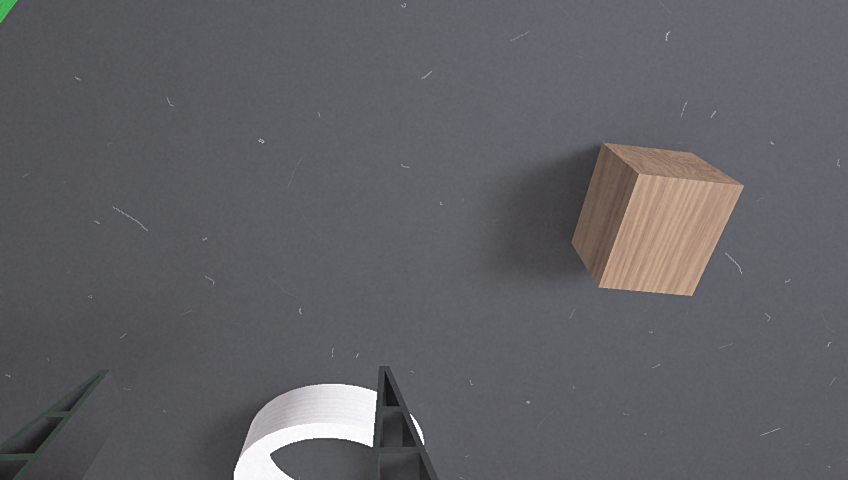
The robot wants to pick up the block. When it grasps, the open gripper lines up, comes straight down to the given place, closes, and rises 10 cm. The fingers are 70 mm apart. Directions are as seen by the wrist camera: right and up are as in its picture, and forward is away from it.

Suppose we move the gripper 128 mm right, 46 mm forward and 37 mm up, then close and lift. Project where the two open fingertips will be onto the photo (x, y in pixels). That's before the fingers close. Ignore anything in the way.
[550, 247] and [739, 246]

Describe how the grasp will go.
It's held firmly, and lifts cleanly.
